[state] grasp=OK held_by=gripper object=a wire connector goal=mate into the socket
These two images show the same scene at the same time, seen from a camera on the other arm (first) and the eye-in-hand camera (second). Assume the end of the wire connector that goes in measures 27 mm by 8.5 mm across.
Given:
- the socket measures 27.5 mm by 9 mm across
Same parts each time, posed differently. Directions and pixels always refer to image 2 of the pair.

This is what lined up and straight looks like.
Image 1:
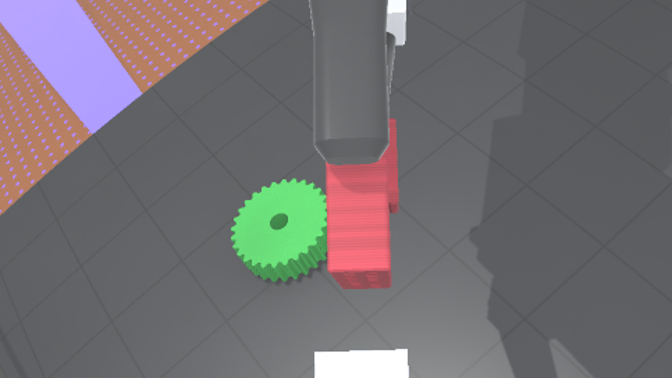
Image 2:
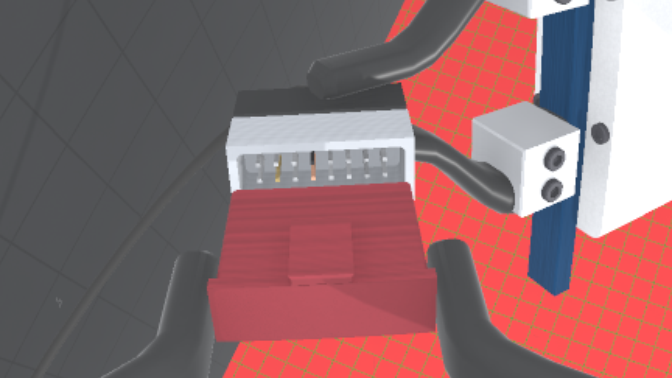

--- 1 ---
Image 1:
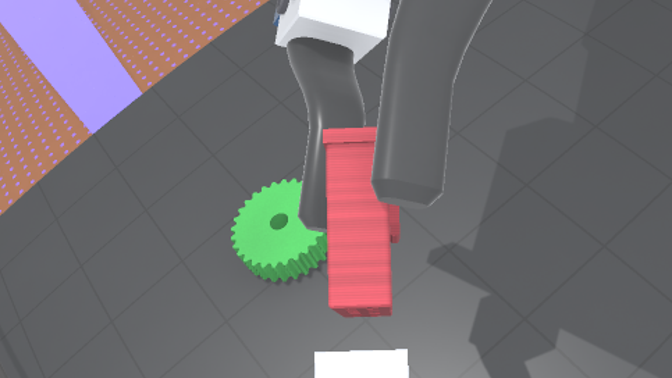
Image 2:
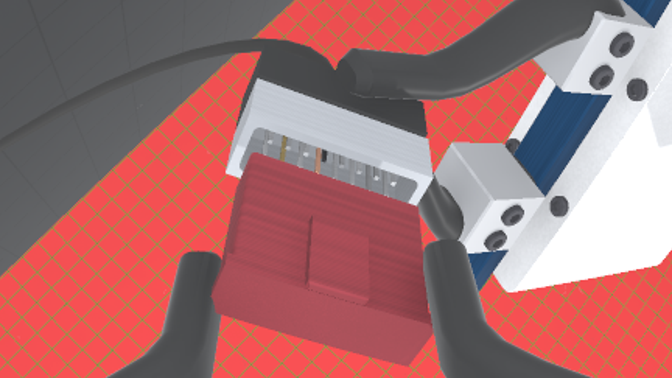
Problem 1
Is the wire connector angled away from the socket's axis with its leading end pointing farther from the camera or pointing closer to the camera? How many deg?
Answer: 0 deg

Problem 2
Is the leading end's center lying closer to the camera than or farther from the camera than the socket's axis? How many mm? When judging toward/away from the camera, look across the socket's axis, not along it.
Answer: 0.0 mm
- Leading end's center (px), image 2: [327, 199]
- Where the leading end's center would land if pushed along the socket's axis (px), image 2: [329, 176]

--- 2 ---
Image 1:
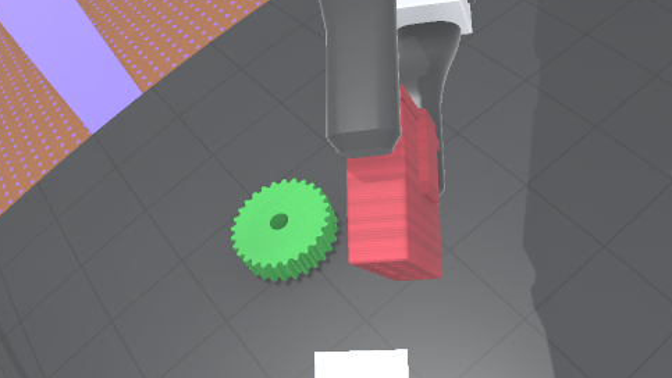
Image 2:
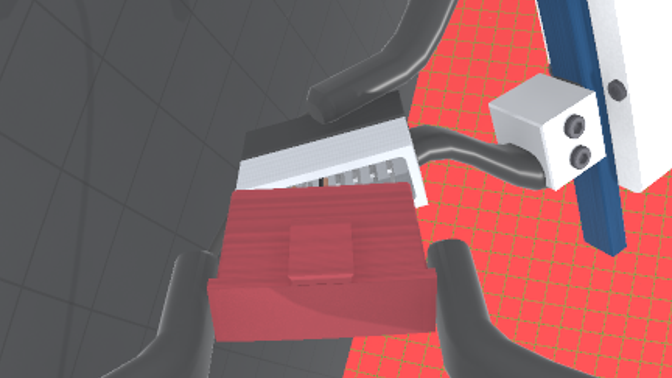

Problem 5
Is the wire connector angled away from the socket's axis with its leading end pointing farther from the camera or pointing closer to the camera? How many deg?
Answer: 0 deg

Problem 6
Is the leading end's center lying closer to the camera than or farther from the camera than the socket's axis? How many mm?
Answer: Closer, 5.4 mm
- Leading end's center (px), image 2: [322, 209]
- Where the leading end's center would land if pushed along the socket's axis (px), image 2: [321, 171]

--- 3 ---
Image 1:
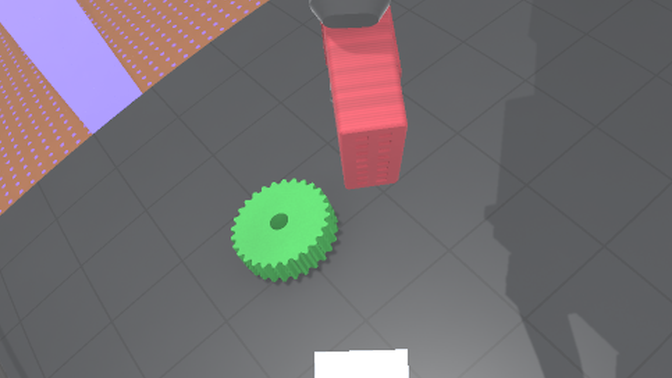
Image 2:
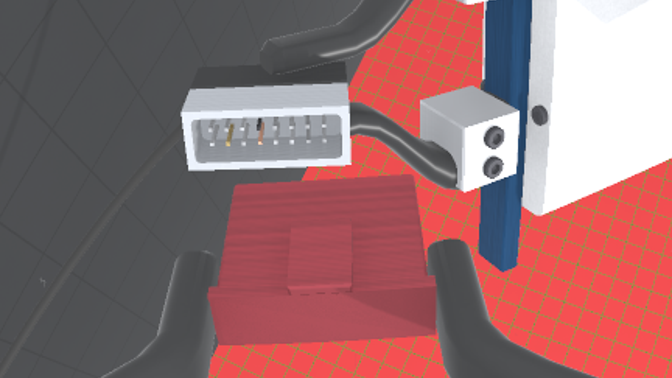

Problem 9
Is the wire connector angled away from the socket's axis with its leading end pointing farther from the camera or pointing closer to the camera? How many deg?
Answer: Closer, 7 deg

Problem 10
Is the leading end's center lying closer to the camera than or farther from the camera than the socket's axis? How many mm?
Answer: Closer, 3.3 mm
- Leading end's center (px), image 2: [325, 201]
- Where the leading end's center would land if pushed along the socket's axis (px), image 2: [324, 126]

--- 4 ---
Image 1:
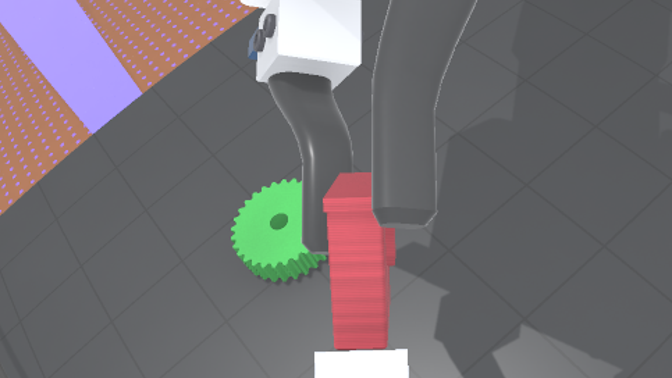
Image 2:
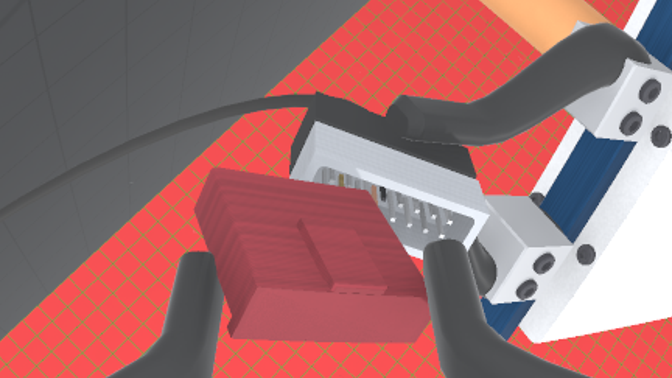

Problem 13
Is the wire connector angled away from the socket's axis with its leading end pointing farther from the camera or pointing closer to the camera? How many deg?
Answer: Closer, 9 deg

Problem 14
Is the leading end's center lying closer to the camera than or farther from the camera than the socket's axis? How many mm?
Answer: Closer, 6.6 mm
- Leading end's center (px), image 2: [284, 200]
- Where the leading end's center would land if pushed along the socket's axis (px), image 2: [285, 182]

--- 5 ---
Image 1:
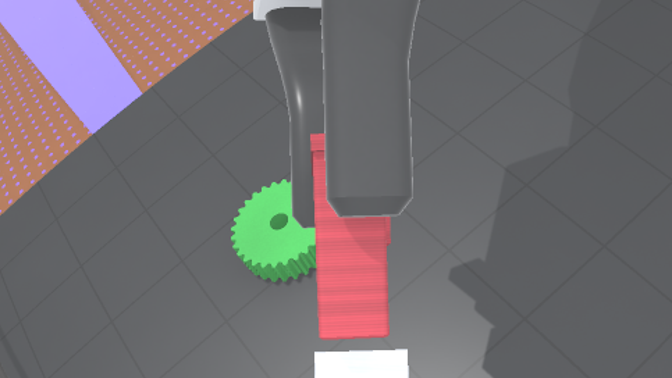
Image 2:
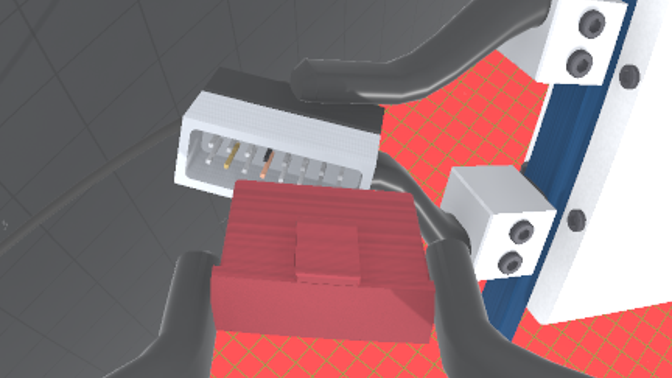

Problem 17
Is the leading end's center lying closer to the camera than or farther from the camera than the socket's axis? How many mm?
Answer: Farther, 1.0 mm
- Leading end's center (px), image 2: [322, 209]
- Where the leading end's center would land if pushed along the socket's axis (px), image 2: [325, 198]
